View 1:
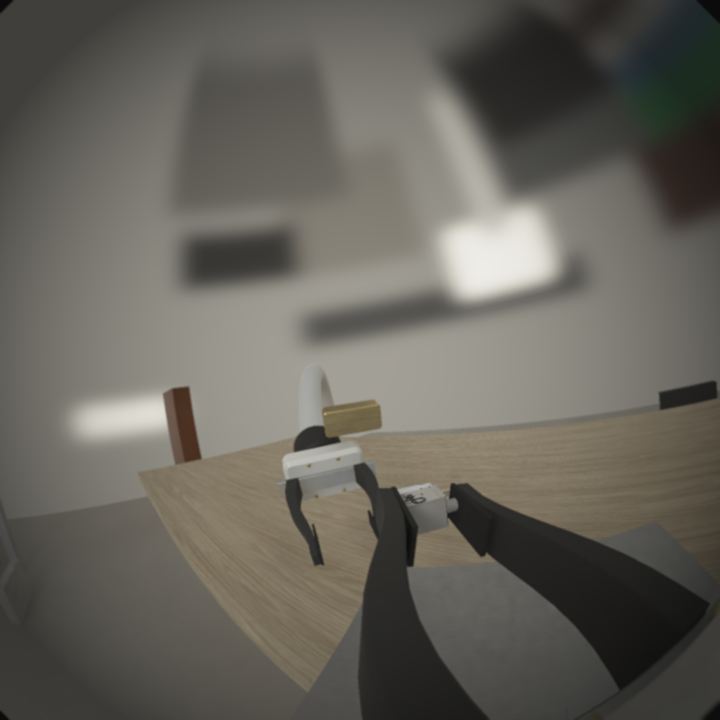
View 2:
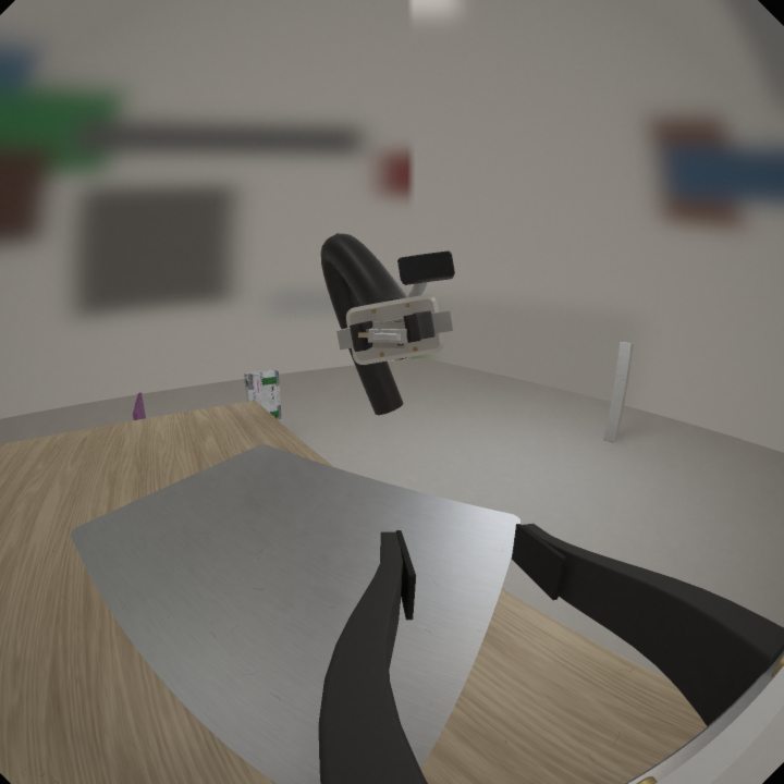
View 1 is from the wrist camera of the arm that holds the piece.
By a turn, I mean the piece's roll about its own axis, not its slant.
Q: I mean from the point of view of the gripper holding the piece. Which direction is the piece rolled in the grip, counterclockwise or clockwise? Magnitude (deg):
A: Counterclockwise, 11°

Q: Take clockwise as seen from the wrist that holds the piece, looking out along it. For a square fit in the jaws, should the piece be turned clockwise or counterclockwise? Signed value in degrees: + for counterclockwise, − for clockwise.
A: -11

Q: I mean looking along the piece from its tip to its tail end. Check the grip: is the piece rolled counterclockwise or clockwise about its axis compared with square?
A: Clockwise
